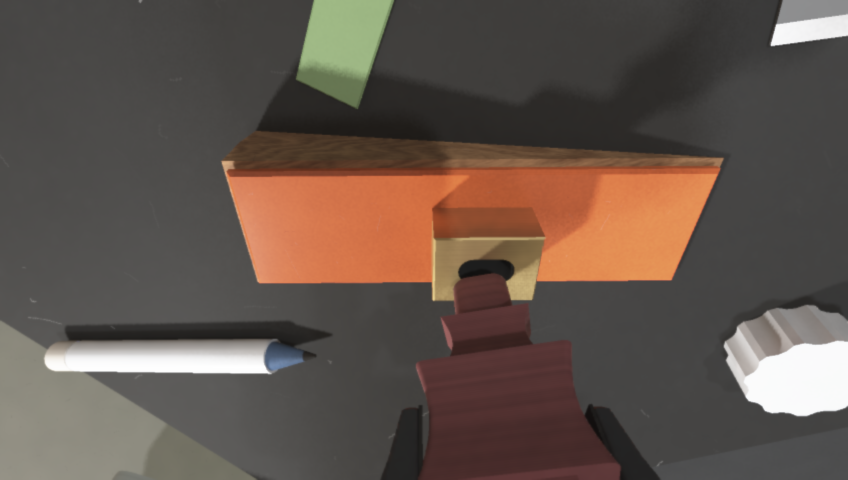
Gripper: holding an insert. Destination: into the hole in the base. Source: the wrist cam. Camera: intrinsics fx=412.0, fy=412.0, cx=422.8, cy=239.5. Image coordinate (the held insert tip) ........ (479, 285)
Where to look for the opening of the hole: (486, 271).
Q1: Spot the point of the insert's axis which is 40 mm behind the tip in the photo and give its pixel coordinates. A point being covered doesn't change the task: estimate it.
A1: (508, 448)
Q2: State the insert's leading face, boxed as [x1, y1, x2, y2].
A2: [454, 273, 504, 297]
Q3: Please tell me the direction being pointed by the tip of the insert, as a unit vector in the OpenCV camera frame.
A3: [0.00, -0.56, 0.83]
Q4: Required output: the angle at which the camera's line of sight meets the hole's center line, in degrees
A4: 40 degrees
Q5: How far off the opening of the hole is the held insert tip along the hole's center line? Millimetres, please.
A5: 2.0 mm
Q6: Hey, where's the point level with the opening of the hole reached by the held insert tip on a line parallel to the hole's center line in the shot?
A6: (478, 280)
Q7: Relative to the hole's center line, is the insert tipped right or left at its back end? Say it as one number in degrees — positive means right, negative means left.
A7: 0
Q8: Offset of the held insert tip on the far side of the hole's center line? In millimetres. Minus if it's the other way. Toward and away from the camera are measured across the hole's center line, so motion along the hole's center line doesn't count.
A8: 2.2
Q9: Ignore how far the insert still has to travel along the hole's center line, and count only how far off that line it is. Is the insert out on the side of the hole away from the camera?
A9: Yes
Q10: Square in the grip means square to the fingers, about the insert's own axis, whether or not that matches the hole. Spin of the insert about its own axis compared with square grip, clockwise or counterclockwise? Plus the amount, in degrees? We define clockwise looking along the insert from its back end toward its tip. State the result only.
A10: Counterclockwise, 12 degrees
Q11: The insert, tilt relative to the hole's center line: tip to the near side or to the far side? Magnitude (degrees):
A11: Far side, 1 degree
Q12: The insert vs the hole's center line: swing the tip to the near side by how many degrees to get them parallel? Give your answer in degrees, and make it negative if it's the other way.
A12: 1
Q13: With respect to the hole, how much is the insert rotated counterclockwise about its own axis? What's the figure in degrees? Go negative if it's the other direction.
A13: 12
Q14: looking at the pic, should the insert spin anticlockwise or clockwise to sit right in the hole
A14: clockwise
